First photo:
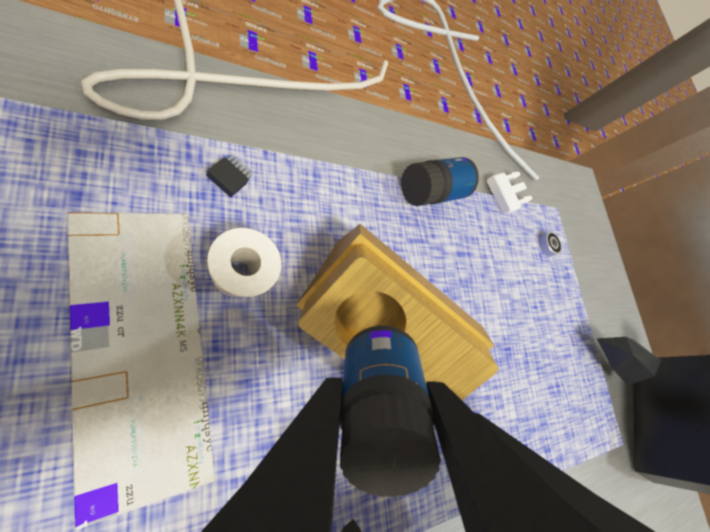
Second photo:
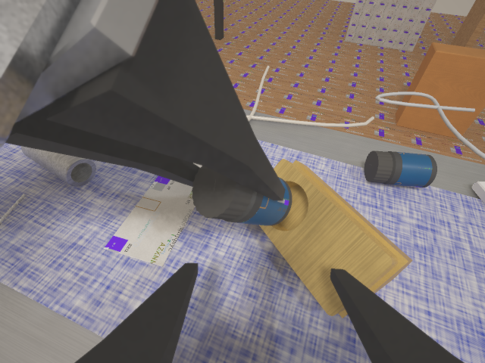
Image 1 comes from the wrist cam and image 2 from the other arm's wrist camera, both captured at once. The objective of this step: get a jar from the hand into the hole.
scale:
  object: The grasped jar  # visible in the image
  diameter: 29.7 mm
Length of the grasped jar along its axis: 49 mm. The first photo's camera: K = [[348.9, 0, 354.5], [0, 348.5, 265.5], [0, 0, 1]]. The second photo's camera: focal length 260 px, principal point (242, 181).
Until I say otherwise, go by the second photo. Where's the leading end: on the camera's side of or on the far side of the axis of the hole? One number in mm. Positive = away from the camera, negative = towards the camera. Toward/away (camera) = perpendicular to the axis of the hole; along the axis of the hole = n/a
-4
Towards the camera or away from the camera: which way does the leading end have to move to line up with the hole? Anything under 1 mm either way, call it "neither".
away
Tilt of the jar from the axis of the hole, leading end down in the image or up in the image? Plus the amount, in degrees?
1° up
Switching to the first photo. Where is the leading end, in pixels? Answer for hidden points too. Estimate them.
(381, 353)
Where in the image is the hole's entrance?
(370, 323)
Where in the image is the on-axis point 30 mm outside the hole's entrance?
(372, 363)
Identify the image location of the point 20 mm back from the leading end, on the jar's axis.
(384, 388)
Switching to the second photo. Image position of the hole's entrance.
(284, 205)
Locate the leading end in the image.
(271, 200)
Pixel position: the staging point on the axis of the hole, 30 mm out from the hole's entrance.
(259, 198)
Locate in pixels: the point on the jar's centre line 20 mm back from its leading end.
(251, 196)
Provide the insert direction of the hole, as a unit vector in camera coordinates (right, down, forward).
[0.62, 0.20, 0.76]
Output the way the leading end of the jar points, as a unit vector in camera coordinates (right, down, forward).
[0.62, 0.19, 0.76]
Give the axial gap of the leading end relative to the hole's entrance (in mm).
23
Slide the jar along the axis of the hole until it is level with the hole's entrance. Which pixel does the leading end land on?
(289, 206)
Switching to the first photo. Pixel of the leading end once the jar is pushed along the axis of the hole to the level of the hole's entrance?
(378, 323)
